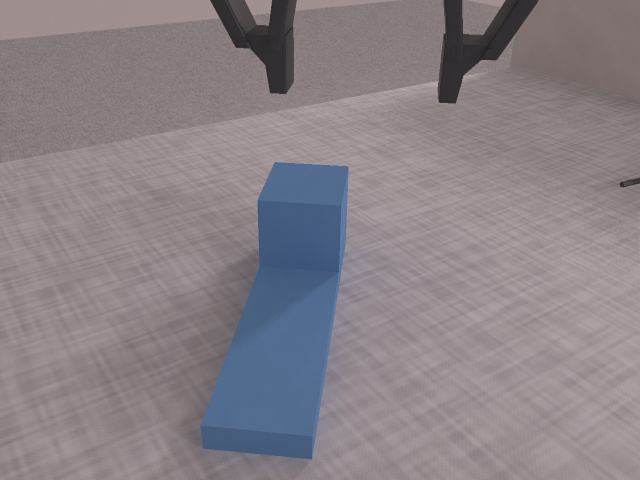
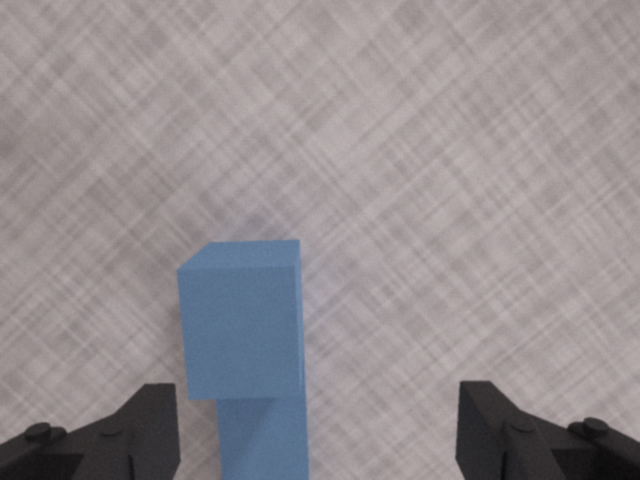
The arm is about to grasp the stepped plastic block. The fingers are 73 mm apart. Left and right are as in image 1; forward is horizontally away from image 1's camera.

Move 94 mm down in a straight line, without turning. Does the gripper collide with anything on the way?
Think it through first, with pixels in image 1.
Path of the gripper's tip: [363, 91] to [355, 255]
Height above the table: 104 mm to 10 mm
After 54 mm, a finger hits the stepped plastic block at [293, 175].
Answer: Yes.
